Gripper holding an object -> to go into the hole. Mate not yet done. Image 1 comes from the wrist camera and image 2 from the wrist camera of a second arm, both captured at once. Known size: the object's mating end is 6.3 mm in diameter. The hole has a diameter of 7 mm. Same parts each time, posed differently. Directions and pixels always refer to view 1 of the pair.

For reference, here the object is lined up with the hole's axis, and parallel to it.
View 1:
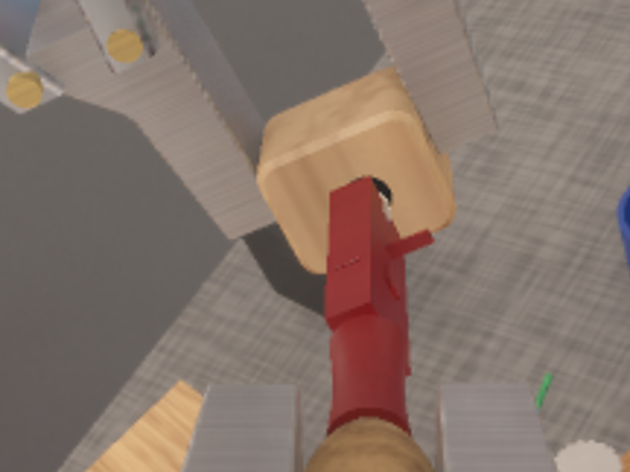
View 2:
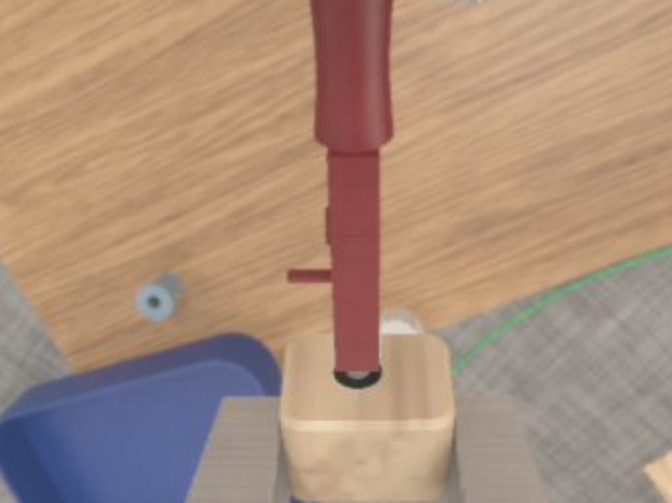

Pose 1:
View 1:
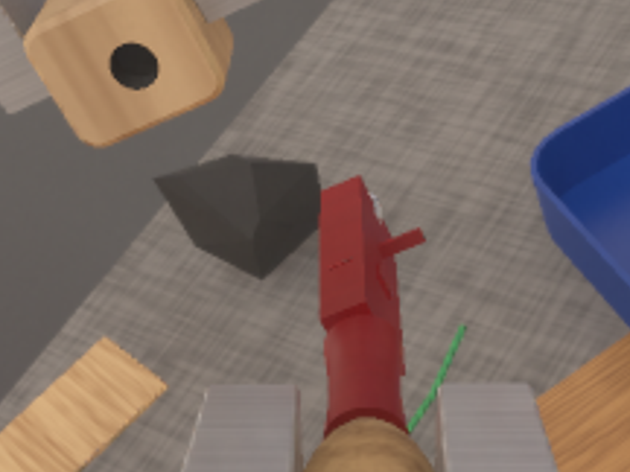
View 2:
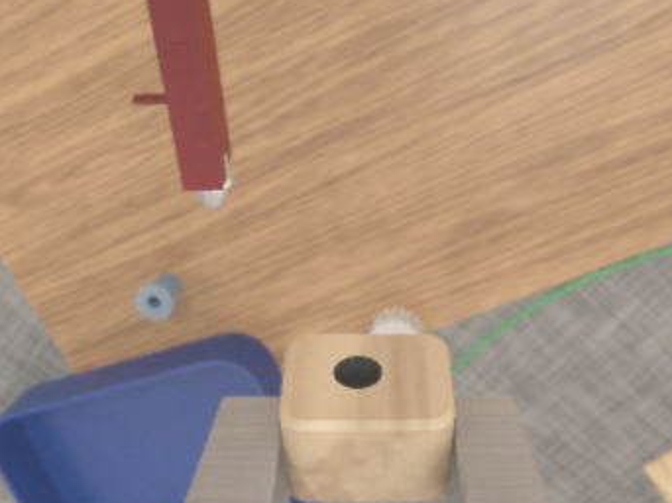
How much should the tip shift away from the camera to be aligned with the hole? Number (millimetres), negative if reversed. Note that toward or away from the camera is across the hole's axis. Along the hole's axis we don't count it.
-8
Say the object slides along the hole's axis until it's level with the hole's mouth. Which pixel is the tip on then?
(357, 161)
